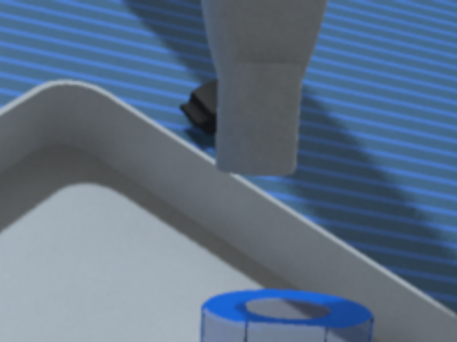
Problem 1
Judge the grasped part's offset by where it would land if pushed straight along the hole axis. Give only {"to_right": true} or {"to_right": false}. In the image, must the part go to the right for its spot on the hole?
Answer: {"to_right": true}
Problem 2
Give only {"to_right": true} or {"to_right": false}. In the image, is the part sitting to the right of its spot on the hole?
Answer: {"to_right": false}
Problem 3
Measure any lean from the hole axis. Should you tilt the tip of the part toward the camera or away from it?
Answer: toward
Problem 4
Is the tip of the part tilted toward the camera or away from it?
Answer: away
